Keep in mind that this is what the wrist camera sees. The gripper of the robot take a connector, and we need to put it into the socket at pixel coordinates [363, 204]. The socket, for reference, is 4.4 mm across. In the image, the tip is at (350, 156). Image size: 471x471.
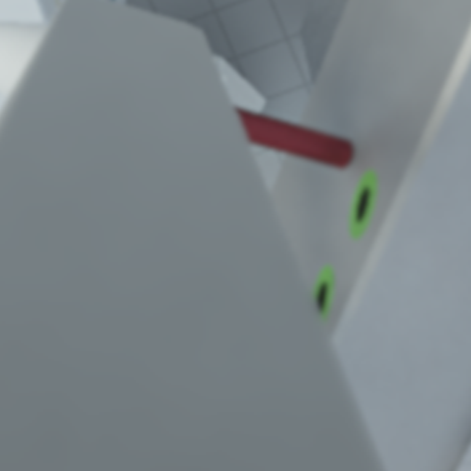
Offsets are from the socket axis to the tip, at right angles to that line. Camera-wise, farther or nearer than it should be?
Farther
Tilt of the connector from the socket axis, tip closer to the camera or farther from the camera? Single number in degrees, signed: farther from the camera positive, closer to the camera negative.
0
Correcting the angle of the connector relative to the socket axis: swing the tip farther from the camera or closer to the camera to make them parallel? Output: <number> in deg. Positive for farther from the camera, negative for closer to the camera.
0
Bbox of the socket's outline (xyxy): [355, 185, 370, 223]
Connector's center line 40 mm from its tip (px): (38, 65)
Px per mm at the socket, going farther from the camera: 2.7
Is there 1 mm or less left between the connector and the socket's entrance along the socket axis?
Yes
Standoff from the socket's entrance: 0 mm
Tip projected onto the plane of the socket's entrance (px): (351, 156)
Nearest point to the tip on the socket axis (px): (361, 204)
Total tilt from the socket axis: 0°
